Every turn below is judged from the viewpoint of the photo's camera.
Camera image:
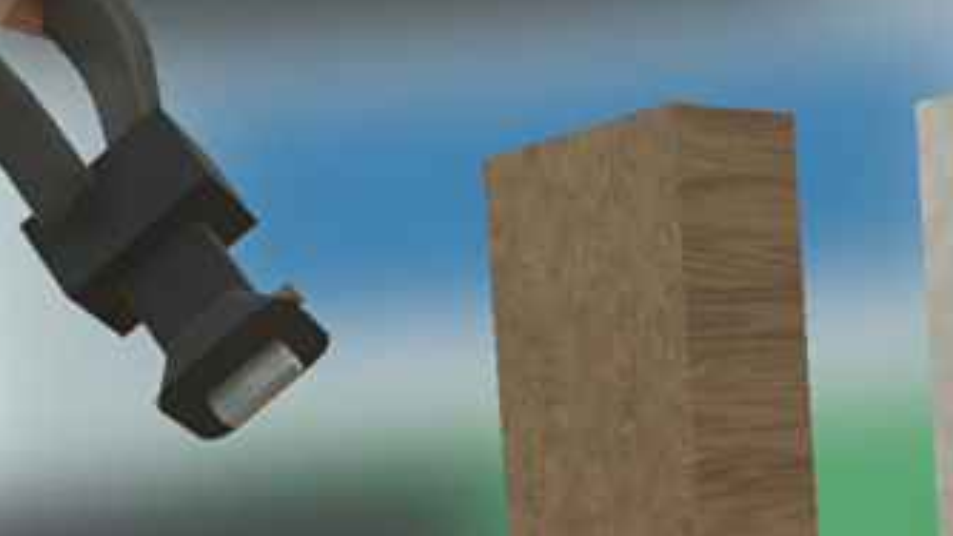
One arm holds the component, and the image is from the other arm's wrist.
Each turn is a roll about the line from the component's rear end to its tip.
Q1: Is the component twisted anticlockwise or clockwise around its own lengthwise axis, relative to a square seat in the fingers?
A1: clockwise
